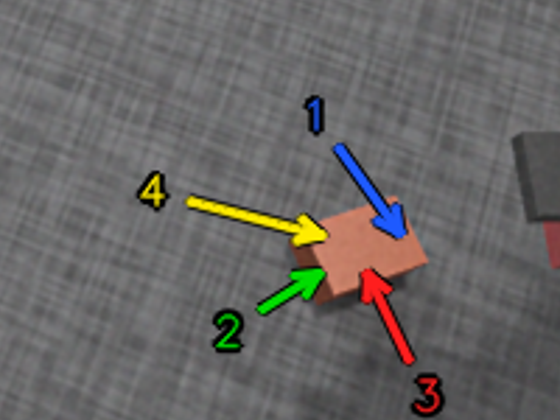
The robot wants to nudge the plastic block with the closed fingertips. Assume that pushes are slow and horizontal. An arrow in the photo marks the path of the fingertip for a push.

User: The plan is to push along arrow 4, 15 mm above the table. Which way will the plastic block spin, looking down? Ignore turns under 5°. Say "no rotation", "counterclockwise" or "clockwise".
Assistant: no rotation
